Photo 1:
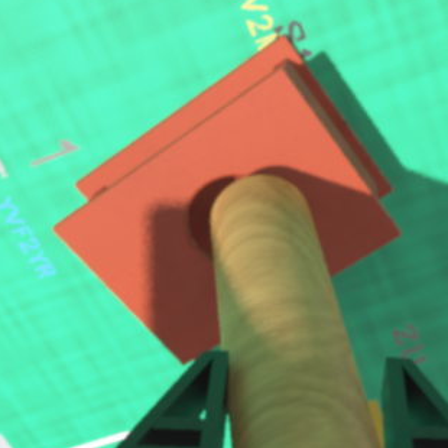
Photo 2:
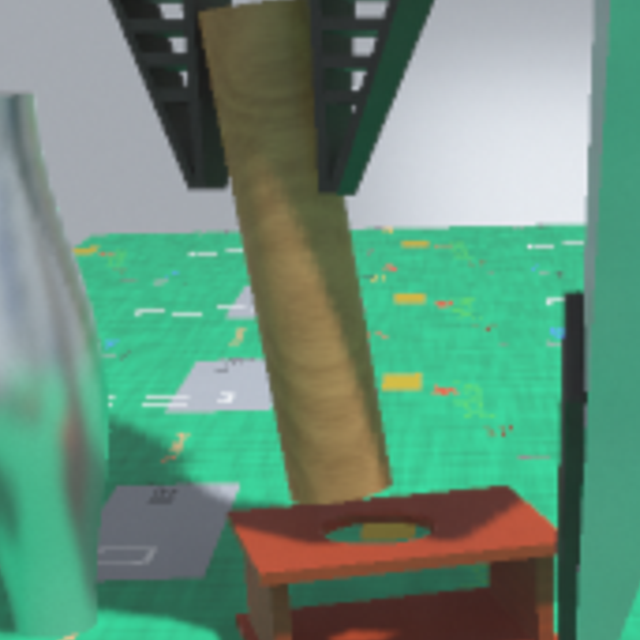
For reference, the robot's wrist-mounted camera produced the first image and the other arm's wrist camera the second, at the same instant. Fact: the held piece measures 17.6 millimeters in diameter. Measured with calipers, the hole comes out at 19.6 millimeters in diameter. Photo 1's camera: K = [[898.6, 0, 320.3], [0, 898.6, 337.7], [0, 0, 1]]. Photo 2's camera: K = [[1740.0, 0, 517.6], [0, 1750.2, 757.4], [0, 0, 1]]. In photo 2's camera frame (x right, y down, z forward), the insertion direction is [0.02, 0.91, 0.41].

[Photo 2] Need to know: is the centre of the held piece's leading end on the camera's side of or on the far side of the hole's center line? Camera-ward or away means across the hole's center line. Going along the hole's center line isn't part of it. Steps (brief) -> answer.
Photo 2: tip at [341, 490], hole at [378, 527]
Photo 1: tip at [260, 221], hole at [239, 225]
Let g be the gap along the axis, d the offset away from photo 2's camera, and s the offset to the right in photo 2
s ≈ -5.9 mm
In photo 2 it looks 6.4 mm out along the axis: 0.96 g + 0.28 d = 6.4
In photo 1 it looks -1.3 mm out along the axis: 0.46 g + 0.74 d + 0.49 s = -1.3
Solving: g = 7.4 mm, d = -2.4 mm
Final answer: camera's side

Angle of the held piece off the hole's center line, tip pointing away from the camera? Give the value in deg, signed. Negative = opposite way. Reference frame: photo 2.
-3

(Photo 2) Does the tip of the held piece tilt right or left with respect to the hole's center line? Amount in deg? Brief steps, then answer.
Tip at [341, 490]
50 mm back along its center line: [287, 183]
If it were straight, that would be at [323, 181]
The difference has a component of 37.3 px left
At about 6.31 px/mm, that's 37.3 / 6.31 = 5.9 mm
Its rear end leans asin(5.9 / 50) = 7° that way, so its tip points right
Final answer: right, 7°

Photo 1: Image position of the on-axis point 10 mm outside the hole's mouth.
[235, 251]

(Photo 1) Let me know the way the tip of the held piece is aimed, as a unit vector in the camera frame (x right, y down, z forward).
[-0.14, -0.55, 0.82]

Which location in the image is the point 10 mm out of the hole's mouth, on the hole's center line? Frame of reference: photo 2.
[375, 470]

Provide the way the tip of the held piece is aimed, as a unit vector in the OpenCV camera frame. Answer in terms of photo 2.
[0.14, 0.92, 0.37]

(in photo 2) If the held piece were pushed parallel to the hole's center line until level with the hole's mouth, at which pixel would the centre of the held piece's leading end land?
[344, 532]

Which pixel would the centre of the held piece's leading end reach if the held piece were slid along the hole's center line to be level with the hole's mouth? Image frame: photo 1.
[262, 203]

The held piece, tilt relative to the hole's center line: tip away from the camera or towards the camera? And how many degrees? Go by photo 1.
away, 1°

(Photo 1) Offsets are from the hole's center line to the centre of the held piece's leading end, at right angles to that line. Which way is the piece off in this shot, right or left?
It's off to the right.

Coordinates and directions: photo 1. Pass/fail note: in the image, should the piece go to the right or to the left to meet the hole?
To the left
